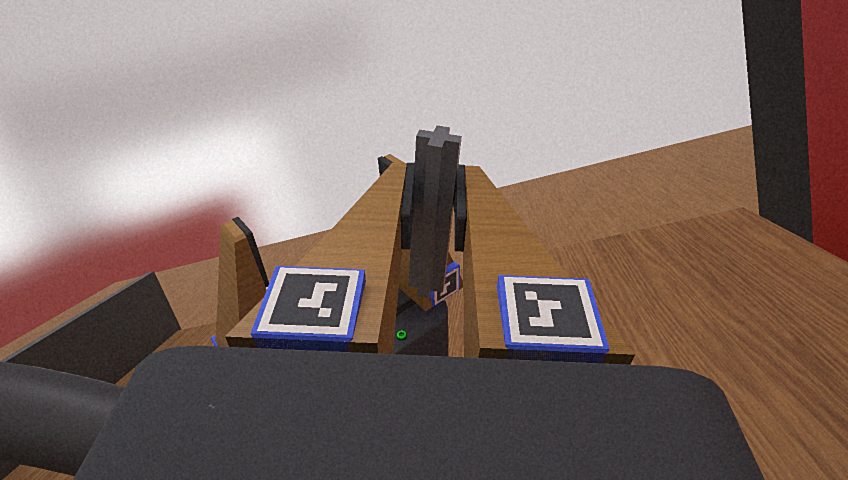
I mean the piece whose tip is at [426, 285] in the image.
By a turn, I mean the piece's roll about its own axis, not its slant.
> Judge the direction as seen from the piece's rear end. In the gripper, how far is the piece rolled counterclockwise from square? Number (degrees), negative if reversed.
-11
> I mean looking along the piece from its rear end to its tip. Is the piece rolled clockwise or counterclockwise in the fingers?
clockwise
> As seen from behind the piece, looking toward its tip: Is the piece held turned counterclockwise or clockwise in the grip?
clockwise
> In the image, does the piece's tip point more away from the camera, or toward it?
away
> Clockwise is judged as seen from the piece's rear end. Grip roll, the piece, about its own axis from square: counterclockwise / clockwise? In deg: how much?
clockwise, 11 degrees
